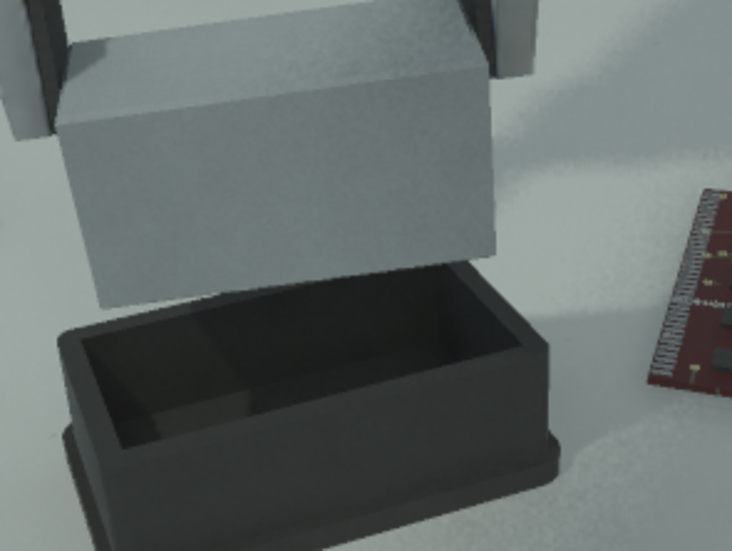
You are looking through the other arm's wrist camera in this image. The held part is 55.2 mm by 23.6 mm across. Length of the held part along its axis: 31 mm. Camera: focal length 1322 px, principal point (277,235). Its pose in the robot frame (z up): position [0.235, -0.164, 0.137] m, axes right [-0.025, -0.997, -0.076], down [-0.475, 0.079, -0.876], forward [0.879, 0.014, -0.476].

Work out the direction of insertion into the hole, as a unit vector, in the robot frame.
[0.00, 0.00, -1.00]
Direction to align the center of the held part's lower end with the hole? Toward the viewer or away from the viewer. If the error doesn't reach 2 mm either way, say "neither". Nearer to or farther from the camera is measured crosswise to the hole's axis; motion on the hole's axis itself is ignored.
away
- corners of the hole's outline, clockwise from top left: (80,339), (437,254), (523,345), (122,450)
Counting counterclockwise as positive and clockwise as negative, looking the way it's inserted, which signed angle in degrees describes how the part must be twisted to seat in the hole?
16°
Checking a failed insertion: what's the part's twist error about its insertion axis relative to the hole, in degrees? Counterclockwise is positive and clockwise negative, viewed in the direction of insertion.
-16°
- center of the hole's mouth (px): (295,342)
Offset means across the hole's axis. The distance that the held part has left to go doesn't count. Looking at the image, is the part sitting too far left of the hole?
No
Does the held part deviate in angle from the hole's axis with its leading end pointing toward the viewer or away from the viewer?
away
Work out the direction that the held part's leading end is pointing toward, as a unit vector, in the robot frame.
[0.09, -0.05, -1.00]
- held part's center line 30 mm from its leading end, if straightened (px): (277,45)
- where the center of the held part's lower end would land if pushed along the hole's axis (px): (302,363)
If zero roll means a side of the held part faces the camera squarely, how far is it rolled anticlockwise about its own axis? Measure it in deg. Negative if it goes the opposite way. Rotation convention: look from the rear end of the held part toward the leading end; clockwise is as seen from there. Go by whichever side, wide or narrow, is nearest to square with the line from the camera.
-1
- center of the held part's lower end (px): (292,239)
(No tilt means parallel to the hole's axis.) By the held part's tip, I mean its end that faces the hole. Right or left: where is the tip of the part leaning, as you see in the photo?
right
